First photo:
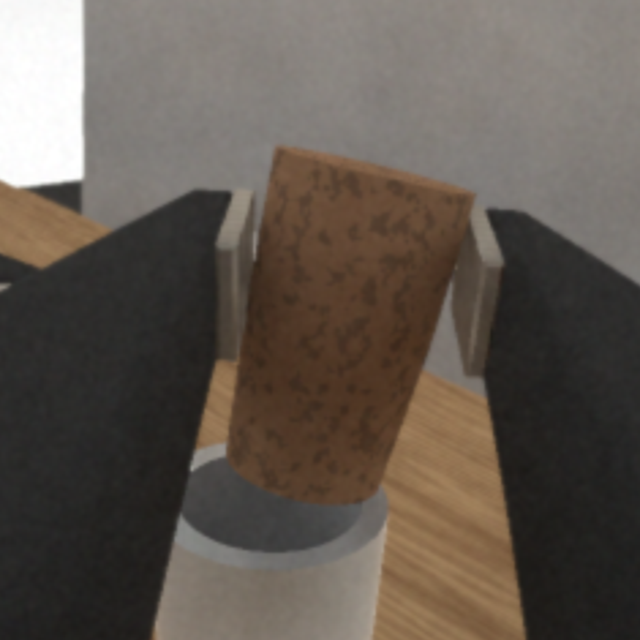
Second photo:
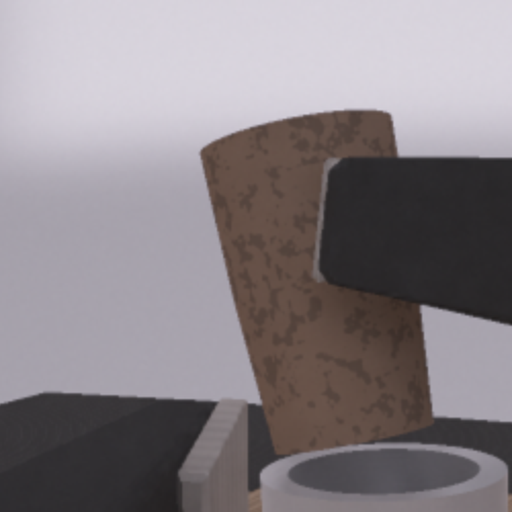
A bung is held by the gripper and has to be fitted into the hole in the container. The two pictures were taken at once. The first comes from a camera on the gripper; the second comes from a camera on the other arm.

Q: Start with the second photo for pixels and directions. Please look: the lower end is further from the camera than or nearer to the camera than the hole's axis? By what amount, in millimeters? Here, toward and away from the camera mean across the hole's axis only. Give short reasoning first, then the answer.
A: The second photo: lower end at [354, 437], hole at [383, 469]
The first photo: lower end at [303, 466], hole at [269, 497]
Let g be the gap along the axis, d the offset away from the second photo's camera, and s the offset to the right in the second photo
s ≈ -3.5 mm
In the second photo it looks 4.2 mm out along the axis: 0.97 g + 0.23 d = 4.2
In the first photo it looks 4.2 mm across the axis (right is positive): 0.94 d - 0.35 s = 4.2
Solving: g = 3.6 mm, d = 3.2 mm
Answer: 3.2 mm further

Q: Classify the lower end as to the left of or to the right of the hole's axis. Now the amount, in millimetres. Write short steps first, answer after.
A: Lower end at [354, 437], hole at [383, 469]
Gap along the axis ≈ 3.5 mm
Pushed straight in, it lands at [355, 464]
Its miss has a component of 28.0 px to the left
Scale that way ≈ 7.96 px/mm
Offset = 28.0 / 7.96 = 3.5 mm
Answer: 3.5 mm left

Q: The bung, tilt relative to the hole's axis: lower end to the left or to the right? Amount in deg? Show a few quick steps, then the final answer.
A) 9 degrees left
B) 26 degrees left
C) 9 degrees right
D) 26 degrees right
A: Lower end at [354, 437]
30 mm back along its center line: [309, 204]
If it were straight, that would be at [346, 198]
The difference has a component of 38.7 px to the left
At about 8.09 px/mm, that's 38.7 / 8.09 = 4.8 mm
Its back end leans asin(4.8 / 30) = 9° that way, so its lower end points to the right
Answer: C

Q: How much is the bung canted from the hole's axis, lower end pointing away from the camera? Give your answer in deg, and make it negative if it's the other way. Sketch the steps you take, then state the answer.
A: If it were straight, the bung would be seen about 78° from end-on
It's seen about 86° from end-on
Its back end leans 86 - 78 = 8° further from the camera, so its lower end points nearer to the camera
Answer: -8
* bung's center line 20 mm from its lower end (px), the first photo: [339, 321]
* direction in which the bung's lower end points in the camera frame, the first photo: [-0.22, 0.95, 0.21]
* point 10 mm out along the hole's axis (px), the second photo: [381, 390]
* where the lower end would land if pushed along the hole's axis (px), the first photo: [301, 489]

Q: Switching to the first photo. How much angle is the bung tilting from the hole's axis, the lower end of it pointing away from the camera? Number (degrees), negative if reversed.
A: -6

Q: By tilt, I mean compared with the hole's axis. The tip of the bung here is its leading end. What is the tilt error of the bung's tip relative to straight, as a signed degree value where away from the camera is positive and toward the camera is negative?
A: -6°

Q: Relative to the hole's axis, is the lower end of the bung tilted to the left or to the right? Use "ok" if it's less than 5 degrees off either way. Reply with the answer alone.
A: left

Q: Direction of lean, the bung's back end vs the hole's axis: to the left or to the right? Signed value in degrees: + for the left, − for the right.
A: -10

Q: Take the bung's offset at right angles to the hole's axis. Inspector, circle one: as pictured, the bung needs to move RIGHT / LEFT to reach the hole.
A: Left

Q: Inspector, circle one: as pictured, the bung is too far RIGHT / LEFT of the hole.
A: Right
